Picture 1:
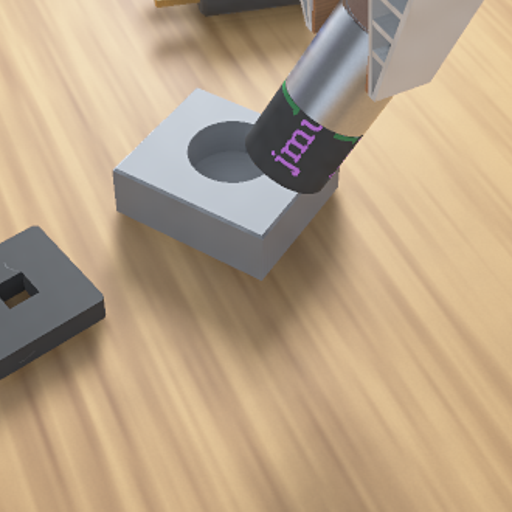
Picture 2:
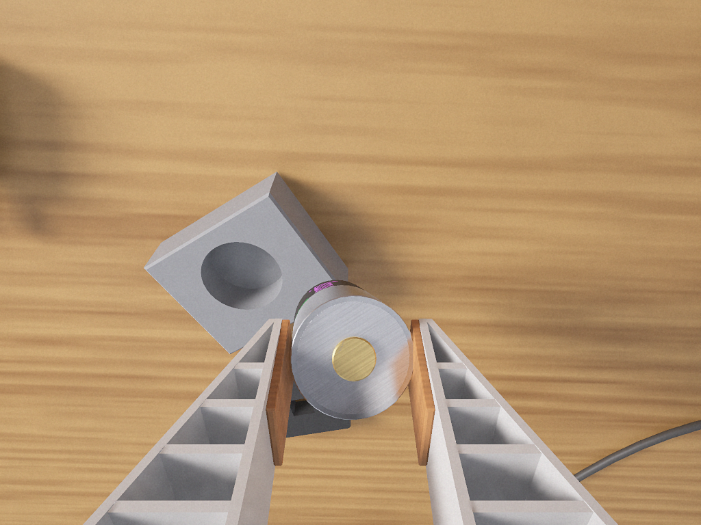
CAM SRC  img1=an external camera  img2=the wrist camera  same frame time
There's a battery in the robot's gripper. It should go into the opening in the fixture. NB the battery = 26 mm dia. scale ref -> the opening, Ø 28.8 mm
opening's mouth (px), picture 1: (232, 151)
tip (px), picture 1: (284, 162)
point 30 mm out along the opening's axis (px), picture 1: (232, 76)
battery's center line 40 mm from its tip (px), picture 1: (364, 52)
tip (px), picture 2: (336, 321)
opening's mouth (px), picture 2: (241, 277)
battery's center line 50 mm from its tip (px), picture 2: (353, 358)
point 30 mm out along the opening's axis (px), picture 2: (222, 332)
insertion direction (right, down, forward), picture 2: [0.00, -0.53, 0.85]
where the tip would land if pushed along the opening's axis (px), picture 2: (337, 278)
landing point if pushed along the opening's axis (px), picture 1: (281, 221)

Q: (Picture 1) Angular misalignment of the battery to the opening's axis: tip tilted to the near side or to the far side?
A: near side

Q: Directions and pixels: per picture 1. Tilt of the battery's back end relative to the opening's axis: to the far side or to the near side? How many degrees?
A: far side, 9°

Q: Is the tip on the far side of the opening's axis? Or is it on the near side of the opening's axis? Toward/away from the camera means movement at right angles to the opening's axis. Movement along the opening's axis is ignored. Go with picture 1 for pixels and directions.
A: near side

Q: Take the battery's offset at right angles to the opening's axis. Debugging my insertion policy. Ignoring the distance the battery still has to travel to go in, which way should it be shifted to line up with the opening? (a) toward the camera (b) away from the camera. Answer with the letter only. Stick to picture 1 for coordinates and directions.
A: b

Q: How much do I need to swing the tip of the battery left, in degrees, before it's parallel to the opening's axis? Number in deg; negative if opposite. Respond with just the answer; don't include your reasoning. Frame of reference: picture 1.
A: -30

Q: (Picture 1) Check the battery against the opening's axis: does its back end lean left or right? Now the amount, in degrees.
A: right, 30°
